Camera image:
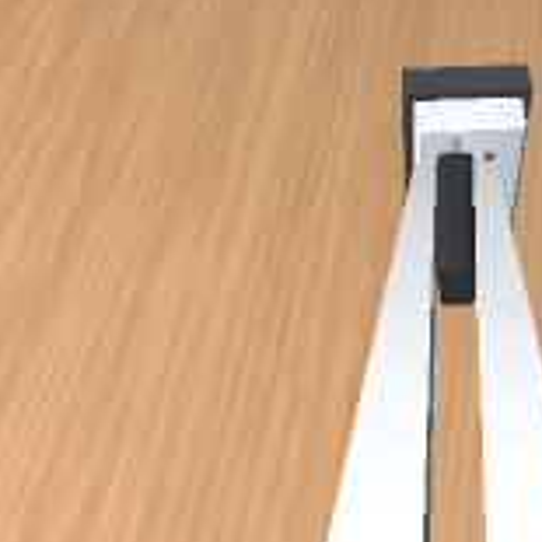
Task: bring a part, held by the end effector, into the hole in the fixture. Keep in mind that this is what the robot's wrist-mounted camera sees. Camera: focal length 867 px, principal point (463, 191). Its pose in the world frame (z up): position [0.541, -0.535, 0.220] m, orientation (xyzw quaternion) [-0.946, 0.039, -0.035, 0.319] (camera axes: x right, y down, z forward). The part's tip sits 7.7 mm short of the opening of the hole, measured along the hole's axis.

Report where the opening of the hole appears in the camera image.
(489, 162)

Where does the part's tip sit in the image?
(454, 148)

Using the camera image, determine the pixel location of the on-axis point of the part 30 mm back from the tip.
(456, 250)

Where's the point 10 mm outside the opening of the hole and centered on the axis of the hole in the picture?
(493, 193)

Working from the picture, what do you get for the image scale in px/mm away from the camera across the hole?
2.4

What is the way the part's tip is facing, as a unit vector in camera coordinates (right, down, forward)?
[-0.02, -0.75, 0.66]

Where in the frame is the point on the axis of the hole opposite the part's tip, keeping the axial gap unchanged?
(492, 186)

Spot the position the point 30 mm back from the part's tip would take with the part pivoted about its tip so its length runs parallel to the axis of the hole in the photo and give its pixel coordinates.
(467, 255)

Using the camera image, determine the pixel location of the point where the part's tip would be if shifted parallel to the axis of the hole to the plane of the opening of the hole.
(452, 124)

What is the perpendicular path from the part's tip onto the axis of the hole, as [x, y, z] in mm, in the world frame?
[10.0, 0.0, -15.3]

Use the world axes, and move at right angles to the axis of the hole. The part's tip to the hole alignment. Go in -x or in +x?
+x

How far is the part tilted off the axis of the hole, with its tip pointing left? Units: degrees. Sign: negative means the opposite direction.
-4.3

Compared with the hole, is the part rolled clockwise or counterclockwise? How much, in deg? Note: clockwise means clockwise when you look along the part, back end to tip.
Unclear from this view: somewhere between 17.0° clockwise and 23.0° counterclockwise. I'd look again from closer, or from another side.

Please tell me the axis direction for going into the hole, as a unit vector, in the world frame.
[0.00, 1.00, 0.00]

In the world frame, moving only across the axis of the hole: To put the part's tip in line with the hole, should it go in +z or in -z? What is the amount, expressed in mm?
-z, 15 mm

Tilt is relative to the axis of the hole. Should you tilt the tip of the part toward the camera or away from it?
toward

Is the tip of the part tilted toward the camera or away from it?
away

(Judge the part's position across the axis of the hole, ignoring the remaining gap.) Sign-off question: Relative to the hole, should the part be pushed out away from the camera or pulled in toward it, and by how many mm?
Out away from the camera, 16 mm

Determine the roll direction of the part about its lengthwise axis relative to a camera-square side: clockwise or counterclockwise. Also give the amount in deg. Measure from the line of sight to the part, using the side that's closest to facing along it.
Unclear from this view: probably between 31.0° clockwise and 10.0° counterclockwise. I'd look again from closer, or from another side.
